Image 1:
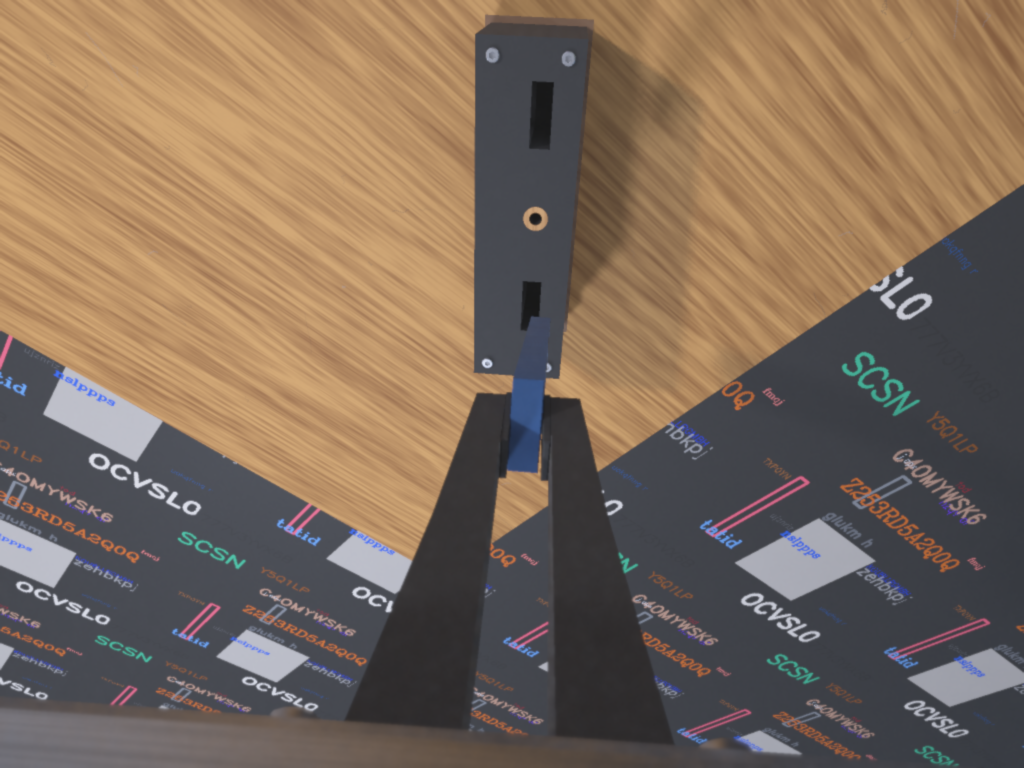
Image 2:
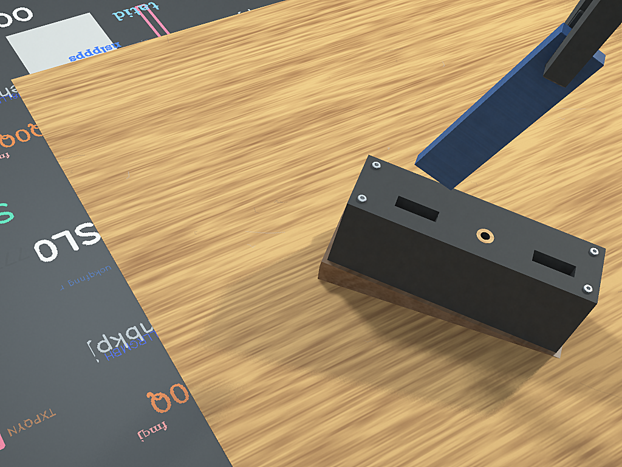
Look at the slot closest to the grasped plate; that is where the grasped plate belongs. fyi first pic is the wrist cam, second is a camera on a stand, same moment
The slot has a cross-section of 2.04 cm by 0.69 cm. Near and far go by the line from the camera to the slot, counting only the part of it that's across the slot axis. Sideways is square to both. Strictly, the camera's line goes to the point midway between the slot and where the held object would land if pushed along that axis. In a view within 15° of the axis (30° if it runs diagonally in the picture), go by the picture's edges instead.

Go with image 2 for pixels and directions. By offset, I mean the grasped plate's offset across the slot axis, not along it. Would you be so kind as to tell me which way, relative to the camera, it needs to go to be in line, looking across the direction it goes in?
Away from the camera

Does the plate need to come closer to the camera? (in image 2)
No.

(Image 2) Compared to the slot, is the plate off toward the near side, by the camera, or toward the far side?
Toward the near side, 4.5 mm.

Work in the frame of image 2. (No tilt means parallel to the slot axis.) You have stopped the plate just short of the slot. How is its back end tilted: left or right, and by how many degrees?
Right, 19°
